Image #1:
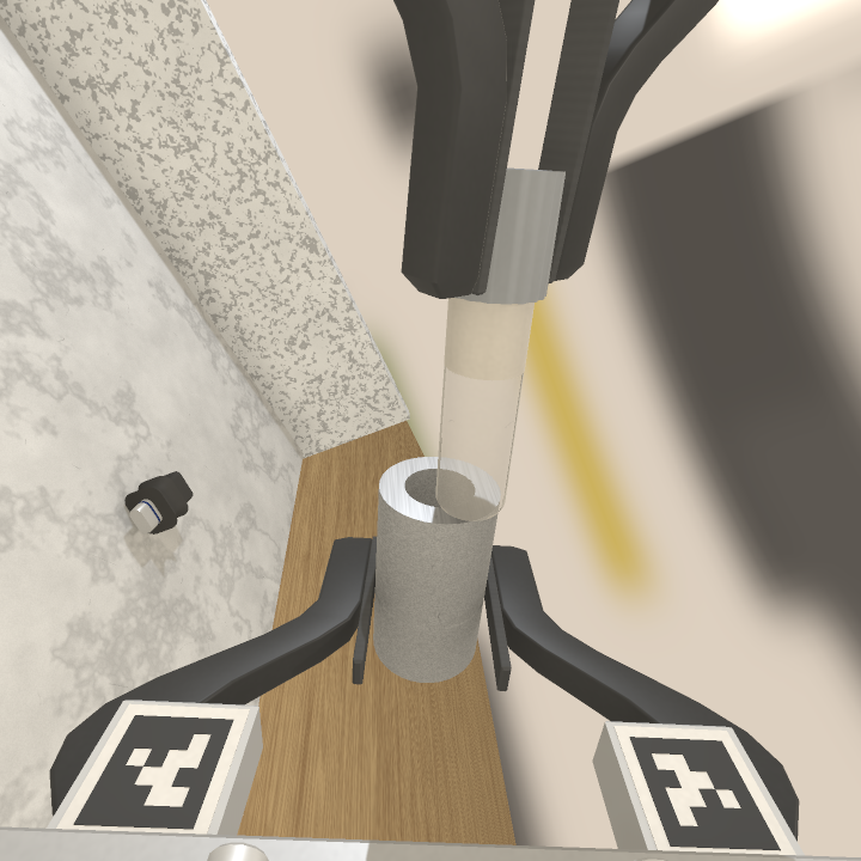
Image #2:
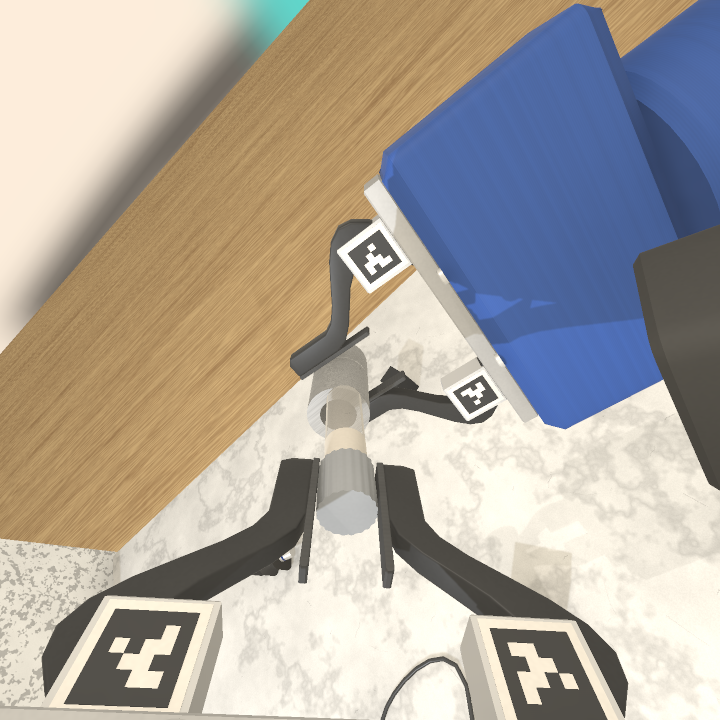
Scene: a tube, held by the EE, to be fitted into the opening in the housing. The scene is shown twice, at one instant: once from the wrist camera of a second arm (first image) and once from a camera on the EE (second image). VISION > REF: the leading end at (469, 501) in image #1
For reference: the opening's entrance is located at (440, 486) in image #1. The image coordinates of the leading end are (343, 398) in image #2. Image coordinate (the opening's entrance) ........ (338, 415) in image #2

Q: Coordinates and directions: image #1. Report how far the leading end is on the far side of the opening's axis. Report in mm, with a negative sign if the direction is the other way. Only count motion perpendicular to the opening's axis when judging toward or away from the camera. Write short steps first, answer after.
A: Image #1: leading end at (469, 501), opening at (440, 486)
Image #2: leading end at (343, 398), opening at (338, 415)
Let g be the gap along the axis, d the offset away from image #1's camera, and s the offset to the right in image #1
s ≈ 5.1 mm
In image #1 it looks -1.8 mm out along the axis: 0.84 g + 0.54 d - 0.02 s = -1.8
In image #2 it looks 1.4 mm across the axis (right is positive): -0.82 d - 0.57 s = 1.4
Solving: g = 1.4 mm, d = -5.3 mm
Final answer: -5.3

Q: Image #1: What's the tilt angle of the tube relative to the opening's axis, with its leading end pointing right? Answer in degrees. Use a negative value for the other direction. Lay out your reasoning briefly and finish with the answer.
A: Leading end at (469, 501)
30 mm back along its center line: (489, 312)
If it were straight, that would be at (495, 310)
The difference has a component of 5.4 px left
At about 7.74 px/mm, that's 5.4 / 7.74 = 0.7 mm
Its rear end leans asin(0.7 / 30) = 1° that way, so its leading end points right
Final answer: 1

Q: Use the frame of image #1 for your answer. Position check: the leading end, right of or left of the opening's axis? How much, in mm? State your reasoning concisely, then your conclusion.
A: Leading end at (469, 501), opening at (440, 486)
Gap along the axis ≈ 1.3 mm
Pushed straight in, it lands at (468, 508)
Its miss has a component of 31.1 px right
Scale that way ≈ 6.16 px/mm
Offset = 31.1 / 6.16 = 5.0 mm
Final answer: Right, 5.0 mm

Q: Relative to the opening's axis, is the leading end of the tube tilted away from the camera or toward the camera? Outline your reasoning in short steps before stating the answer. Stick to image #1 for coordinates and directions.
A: If it were straight, the tube would be seen about 56° from end-on
It's seen about 54° from end-on
Its rear end leans 56 - 54 = 2° toward the camera, so its leading end points away from the camera
Final answer: Away

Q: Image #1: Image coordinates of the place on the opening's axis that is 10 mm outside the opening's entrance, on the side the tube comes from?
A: (445, 433)

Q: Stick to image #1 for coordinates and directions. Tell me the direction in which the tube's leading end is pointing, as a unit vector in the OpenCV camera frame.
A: [-0.05, 0.88, 0.47]

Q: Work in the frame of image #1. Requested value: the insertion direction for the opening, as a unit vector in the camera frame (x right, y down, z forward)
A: [-0.08, 0.89, 0.45]

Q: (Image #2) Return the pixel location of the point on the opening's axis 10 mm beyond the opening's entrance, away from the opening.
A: (337, 433)

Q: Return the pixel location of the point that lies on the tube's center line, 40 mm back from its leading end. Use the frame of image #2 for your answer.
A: (346, 491)

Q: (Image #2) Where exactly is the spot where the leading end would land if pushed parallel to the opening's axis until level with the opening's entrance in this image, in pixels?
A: (343, 396)
